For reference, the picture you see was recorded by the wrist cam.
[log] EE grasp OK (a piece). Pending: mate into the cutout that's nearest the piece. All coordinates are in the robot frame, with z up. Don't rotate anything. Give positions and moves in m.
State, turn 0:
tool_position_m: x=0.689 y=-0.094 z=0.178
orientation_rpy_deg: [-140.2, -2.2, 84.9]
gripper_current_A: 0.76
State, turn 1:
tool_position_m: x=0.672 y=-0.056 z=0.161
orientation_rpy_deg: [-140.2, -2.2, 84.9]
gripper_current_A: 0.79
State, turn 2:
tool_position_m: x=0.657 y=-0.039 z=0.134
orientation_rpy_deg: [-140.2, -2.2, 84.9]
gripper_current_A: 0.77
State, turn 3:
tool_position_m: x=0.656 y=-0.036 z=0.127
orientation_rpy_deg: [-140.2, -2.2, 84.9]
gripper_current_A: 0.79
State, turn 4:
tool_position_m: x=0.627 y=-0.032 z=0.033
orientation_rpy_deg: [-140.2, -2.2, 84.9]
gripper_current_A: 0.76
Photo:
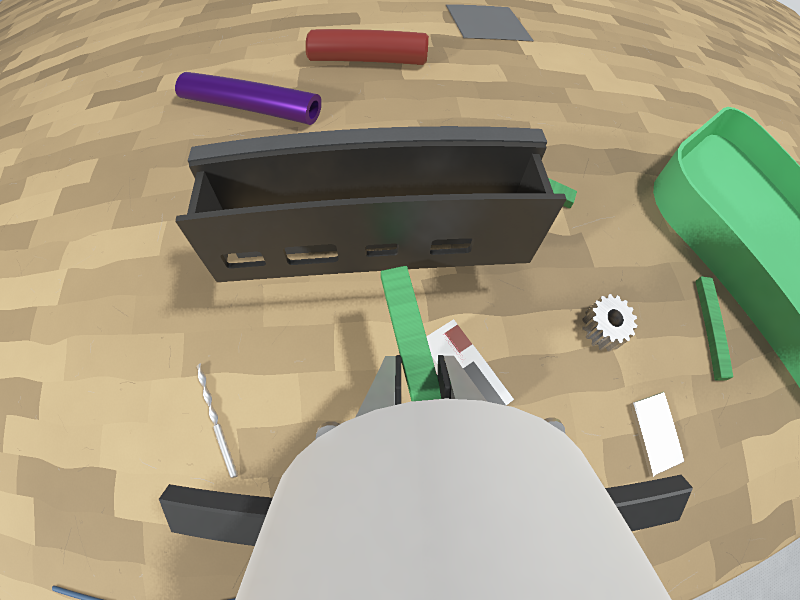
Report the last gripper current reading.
0.76 A
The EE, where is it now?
x=0.627 y=-0.032 z=0.033
